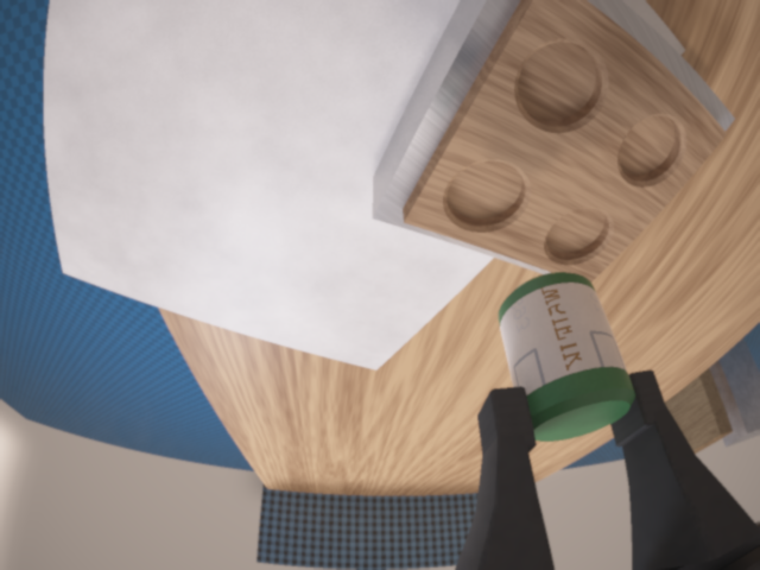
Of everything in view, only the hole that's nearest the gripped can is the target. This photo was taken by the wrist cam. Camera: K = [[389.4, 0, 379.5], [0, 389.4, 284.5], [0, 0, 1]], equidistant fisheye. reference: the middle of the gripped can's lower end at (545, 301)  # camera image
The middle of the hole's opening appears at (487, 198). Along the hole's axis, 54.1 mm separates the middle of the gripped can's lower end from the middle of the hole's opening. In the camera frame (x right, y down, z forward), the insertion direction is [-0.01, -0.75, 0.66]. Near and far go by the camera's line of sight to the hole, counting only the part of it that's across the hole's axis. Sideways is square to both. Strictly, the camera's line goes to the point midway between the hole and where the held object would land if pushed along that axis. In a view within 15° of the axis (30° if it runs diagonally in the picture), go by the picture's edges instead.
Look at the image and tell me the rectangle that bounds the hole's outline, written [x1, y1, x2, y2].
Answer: [447, 163, 526, 229]
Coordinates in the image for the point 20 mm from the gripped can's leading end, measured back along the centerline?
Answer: (564, 363)
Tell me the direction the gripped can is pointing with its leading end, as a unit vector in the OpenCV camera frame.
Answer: [-0.02, -0.76, 0.65]
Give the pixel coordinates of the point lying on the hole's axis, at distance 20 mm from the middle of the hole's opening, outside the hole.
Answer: (499, 233)
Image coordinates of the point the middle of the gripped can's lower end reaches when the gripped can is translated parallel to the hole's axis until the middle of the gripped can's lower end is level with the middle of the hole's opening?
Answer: (502, 189)
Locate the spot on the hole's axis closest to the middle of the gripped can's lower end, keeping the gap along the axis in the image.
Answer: (524, 312)
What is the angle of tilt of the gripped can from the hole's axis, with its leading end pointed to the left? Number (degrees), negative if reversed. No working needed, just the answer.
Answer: 0.3
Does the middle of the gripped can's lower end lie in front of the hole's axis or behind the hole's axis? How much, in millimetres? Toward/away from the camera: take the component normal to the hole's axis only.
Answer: 2 mm in front
